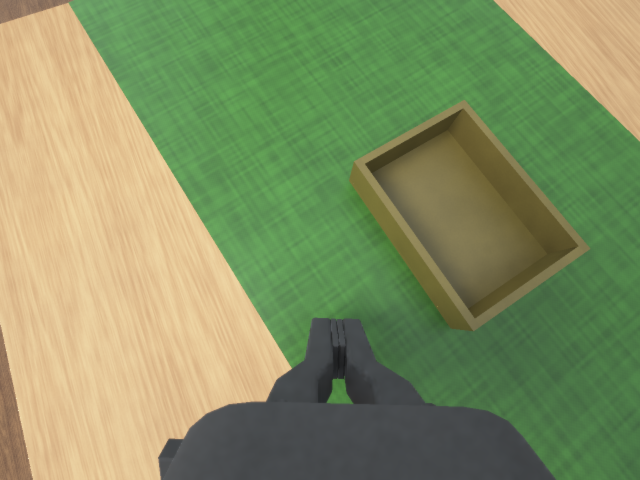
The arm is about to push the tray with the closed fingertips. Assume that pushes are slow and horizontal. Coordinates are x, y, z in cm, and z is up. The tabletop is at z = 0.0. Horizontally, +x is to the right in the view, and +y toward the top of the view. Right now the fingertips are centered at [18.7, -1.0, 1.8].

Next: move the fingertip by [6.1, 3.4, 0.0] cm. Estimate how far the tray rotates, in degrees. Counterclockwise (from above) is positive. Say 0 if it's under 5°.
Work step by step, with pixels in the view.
The push goes from [335, 333] to [458, 260].
In the view, it goes mostly right.
The center of mass is at [454, 213]. Projected to the push's height, it's at [464, 206].
The push's line passes below the center of mass.
Pushing right, below the center of mass, turns it counterclockwise.
Answer: 19
